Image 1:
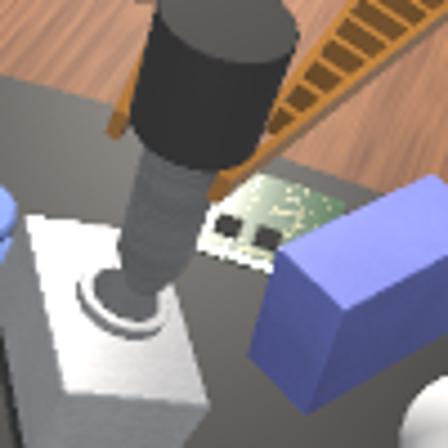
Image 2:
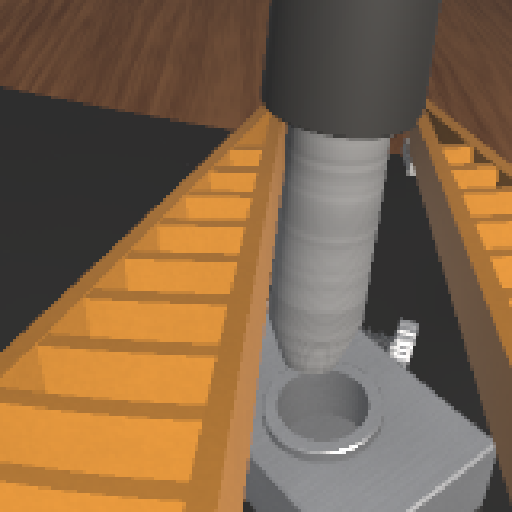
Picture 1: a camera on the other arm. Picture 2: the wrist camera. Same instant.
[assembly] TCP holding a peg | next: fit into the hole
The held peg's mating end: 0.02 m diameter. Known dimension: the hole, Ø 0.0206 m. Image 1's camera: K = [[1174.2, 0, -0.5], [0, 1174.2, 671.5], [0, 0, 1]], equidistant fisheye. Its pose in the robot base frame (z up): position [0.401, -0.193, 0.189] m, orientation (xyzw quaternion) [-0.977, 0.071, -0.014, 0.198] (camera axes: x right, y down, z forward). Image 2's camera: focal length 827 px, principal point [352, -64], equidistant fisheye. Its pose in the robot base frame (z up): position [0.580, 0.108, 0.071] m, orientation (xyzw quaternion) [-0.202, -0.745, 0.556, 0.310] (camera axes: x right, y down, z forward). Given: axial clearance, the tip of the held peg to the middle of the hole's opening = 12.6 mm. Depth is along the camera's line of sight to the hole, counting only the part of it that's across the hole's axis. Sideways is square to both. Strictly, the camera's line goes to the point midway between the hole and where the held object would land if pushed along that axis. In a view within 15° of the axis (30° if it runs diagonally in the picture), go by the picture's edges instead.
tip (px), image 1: [145, 277]
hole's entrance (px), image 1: [126, 294]
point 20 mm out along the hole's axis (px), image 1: [153, 246]
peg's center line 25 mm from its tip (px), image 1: [164, 219]
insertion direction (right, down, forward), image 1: [-0.30, 0.41, 0.86]
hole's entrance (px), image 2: [323, 404]
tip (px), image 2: [309, 357]
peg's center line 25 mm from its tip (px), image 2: [321, 264]
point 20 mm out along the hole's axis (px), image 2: [321, 351]
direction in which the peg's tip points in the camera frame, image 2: [-0.12, 0.98, 0.17]
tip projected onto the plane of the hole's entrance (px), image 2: [311, 389]
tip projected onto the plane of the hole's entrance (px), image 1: [127, 307]
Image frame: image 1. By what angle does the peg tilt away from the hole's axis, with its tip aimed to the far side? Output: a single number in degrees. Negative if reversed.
+12
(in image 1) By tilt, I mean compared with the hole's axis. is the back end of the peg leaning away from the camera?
no
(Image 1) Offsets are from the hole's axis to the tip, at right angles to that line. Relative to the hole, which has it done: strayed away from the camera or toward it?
toward
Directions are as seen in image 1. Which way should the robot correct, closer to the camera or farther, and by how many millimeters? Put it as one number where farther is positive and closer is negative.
+4.5 mm
